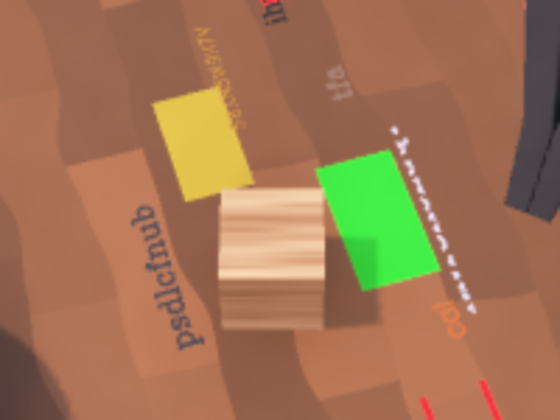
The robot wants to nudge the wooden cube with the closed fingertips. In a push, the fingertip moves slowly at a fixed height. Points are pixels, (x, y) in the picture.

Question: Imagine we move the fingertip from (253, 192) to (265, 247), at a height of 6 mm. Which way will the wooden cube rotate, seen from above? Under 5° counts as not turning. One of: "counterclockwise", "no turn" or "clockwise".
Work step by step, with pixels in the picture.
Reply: In the picture, it goes mostly down.
The center of mass is at (272, 260). Projected to the push's height, it's at (272, 277).
The push's line passes through the center of mass.
Pushing down, through the center of mass, slides it with almost no turn.
Answer: no turn
